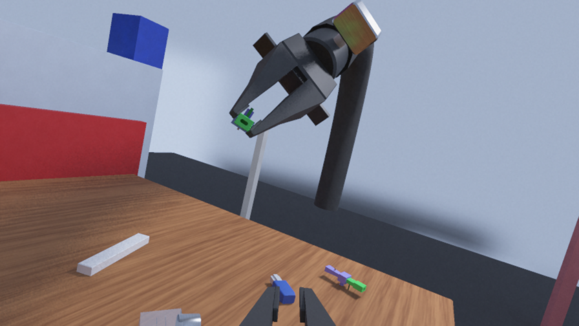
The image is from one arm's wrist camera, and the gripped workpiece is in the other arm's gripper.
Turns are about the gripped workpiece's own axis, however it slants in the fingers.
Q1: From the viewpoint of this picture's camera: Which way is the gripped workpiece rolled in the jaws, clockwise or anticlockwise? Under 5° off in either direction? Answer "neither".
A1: Anticlockwise
